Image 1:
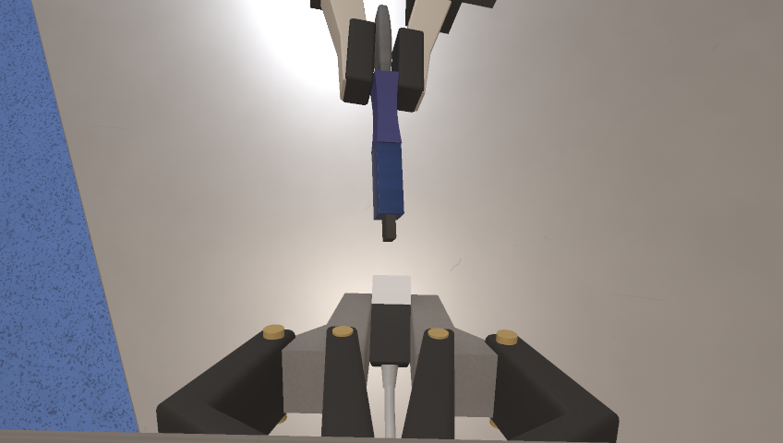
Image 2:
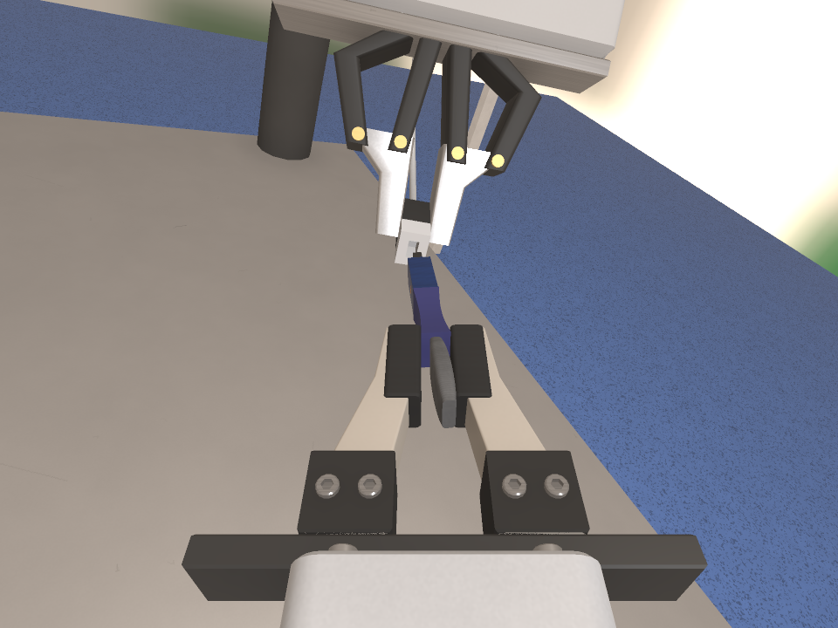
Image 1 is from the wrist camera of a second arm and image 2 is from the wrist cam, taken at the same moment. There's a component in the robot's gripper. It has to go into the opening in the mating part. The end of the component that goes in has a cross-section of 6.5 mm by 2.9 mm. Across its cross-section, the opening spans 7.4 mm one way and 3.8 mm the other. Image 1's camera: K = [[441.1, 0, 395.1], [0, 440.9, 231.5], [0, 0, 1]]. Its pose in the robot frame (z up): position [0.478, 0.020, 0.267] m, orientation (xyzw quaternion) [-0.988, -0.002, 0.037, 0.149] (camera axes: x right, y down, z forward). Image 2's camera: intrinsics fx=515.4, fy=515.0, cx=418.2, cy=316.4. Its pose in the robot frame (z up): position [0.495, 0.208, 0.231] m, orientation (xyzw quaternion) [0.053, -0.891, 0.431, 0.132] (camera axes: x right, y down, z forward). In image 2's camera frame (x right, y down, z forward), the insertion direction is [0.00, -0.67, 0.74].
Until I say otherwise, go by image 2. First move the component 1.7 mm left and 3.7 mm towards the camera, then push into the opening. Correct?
Not yet. That move goes the wrong way. Tilt the component's tail end 5° left and 10° away from the camera, pivoting on its leading end. Roll it 11° clockwise, as seen from its tail end. Shift the component 1.7 mm left and 3.7 mm away from the camera. Then guide it straight in.
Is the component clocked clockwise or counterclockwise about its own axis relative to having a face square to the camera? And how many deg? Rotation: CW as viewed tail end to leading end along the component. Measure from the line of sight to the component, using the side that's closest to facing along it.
clockwise, 10°
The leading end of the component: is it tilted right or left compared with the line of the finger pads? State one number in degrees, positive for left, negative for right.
5
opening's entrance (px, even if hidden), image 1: [391, 281]
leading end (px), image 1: [389, 240]
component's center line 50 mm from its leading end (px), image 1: [383, 86]
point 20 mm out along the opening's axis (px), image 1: [393, 220]
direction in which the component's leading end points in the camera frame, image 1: [0.04, 0.98, -0.18]
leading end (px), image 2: [417, 260]
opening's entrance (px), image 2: [412, 249]
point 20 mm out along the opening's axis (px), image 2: [411, 283]
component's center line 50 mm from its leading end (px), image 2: [434, 344]
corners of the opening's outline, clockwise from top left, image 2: [409, 240], [419, 242], [415, 258], [405, 256]
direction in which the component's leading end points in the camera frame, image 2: [-0.10, -0.54, 0.84]
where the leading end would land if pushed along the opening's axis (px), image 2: [417, 241]
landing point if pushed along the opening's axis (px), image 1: [388, 278]
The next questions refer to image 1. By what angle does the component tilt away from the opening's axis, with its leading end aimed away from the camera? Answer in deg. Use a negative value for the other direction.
10
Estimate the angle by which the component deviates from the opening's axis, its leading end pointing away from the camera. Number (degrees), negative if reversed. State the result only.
10
